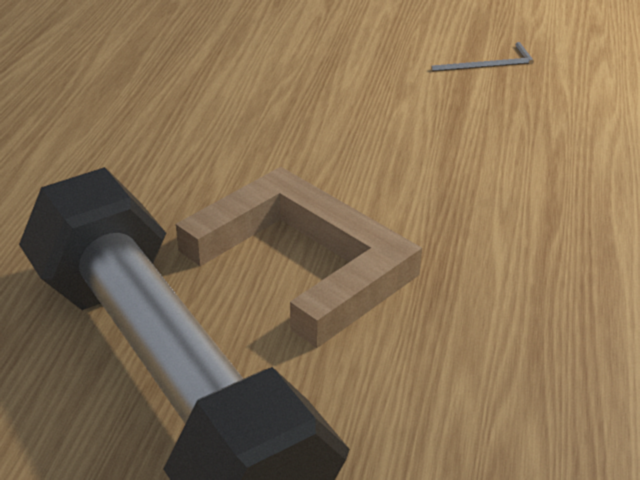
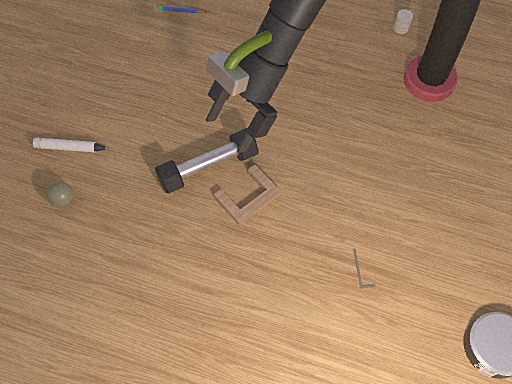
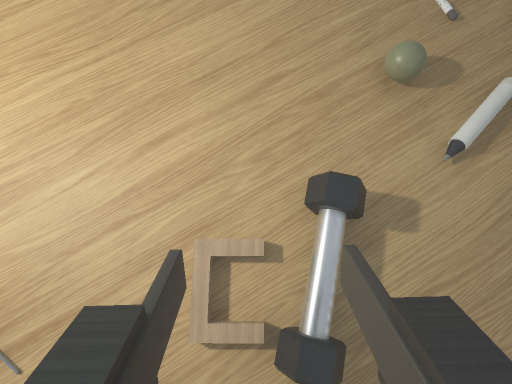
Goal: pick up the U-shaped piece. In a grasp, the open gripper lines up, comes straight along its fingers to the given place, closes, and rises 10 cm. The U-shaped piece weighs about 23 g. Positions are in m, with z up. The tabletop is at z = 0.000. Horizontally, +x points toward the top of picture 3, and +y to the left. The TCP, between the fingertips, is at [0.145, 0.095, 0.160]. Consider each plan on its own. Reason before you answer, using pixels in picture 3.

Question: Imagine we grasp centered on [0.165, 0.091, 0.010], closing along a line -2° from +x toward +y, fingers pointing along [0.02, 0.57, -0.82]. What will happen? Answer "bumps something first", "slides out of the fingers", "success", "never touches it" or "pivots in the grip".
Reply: Open fingertips: [262, 282] and [264, 215]
Their height above the table: 0.010 m
Way in: clear.
The fingers overlap it by 0.004 m from their tips.
Width at the pads: 0.014 m
Once gripped, the pads press on it head-on.
Weight: about 23 g
Center of mass: [220, 288]
The pads can hold that.
Answer: success

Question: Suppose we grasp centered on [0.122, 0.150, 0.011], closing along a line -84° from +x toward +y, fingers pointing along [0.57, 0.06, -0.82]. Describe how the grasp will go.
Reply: Open fingertips: [160, 302] and [229, 295]
Their height above the table: 0.011 m
Way in: clear.
The fingers overlap it by 0.011 m from their tips.
Width at the pads: 0.015 m
Once gripped, the pads press on it head-on.
Weight: about 23 g
Center of mass: [220, 288]
The pads can hold that.
Answer: It's held firmly, and lifts cleanly.

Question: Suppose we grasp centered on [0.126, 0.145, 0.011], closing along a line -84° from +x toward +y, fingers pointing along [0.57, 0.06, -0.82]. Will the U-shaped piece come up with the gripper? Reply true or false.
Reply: Open fingertips: [166, 297] and [235, 290]
Their height above the table: 0.011 m
Way in: clear.
The fingers overlap it by 0.011 m from their tips.
Width at the pads: 0.015 m
Once gripped, the pads press on it head-on.
Weight: about 23 g
Center of mass: [220, 288]
The pads can hold that.
Answer: true

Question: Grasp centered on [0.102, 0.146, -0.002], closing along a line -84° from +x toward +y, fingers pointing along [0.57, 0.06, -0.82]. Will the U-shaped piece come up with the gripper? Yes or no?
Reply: Open fingertips: [167, 325] and [234, 318]
Their height above the table: -0.002 m
Way in: a finger hits the U-shaped piece at [239, 342].
Answer: No

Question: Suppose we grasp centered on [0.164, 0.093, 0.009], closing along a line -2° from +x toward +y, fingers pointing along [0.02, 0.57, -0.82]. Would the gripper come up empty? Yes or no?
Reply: Open fingertips: [260, 283] and [262, 216]
Their height above the table: 0.009 m
Way in: clear.
The fingers overlap it by 0.005 m from their tips.
Width at the pads: 0.014 m
Once gripped, the pads press on it head-on.
Weight: about 23 g
Center of mass: [220, 288]
The pads can hold that.
Answer: No
